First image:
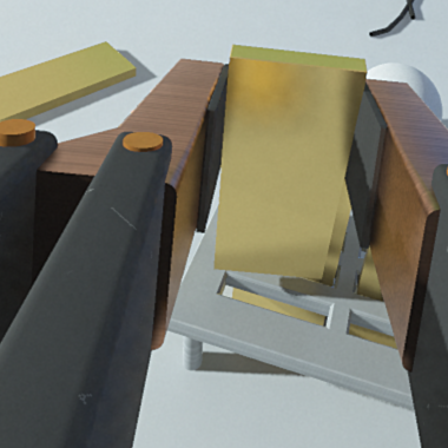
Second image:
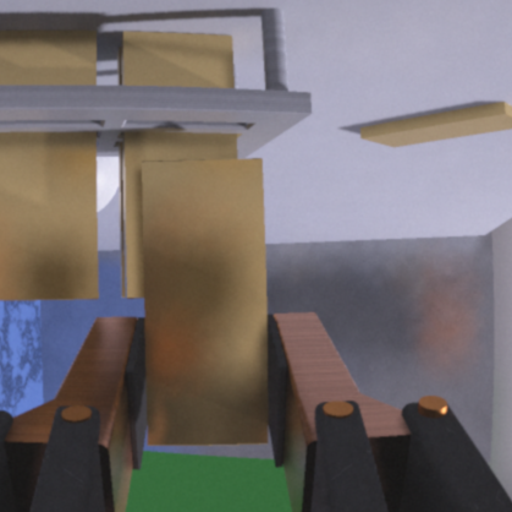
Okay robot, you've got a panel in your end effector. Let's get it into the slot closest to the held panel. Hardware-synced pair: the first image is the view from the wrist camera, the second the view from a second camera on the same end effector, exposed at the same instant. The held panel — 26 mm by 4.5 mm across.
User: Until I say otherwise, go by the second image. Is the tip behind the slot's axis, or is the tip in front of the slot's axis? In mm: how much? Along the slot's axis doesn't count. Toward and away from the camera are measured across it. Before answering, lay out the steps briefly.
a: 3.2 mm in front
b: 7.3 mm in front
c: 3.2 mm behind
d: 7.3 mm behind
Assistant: The second image: tip at [202, 161], slot at [188, 124]
The first image: tip at [268, 266], slot at [275, 298]
Let g be the gap along the axis, d the offset away from the second image's camera, and s the offset to the right in the second image
s ≈ 2.7 mm
In the second image it looks 7.9 mm out along the axis: 0.97 g + 0.23 d = 7.9
In the first image it looks 6.5 mm out along the axis: 0.55 g + 0.83 d - 0.08 s = 6.5
Solving: g = 7.4 mm, d = 3.2 mm
=> c

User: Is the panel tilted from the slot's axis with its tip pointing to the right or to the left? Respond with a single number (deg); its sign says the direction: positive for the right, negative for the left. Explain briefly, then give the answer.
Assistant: Tip at [202, 161]
50 mm back along its center line: [207, 391]
If it were straight, that would be at [207, 391]
The difference has a component of 0.0 px to the left
At about 4.62 px/mm, that's 0.0 / 4.62 = 0.0 mm
Its tail end leans asin(0.0 / 50) = 0° that way
=> 0

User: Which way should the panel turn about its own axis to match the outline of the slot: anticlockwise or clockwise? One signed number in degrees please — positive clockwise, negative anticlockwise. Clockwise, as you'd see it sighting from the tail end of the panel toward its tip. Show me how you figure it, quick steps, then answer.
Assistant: Across its tip, its midline runs from [142, 162] to [261, 159]
Matched to the slot, that would run from [142, 160] to [259, 162]
So it's rolled about 13° anticlockwise
=> 13
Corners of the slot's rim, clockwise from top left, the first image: [227, 273], [331, 304], [327, 325], [219, 292]
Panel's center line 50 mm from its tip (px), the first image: [292, 104]
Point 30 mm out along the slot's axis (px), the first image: [289, 213]
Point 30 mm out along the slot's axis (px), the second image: [192, 265]
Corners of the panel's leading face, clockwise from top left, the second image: [141, 161], [262, 157], [260, 161], [143, 164]
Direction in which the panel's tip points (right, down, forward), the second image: [-0.02, -1.00, 0.05]
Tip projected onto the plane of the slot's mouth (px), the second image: [201, 127]
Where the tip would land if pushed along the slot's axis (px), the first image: [265, 285]
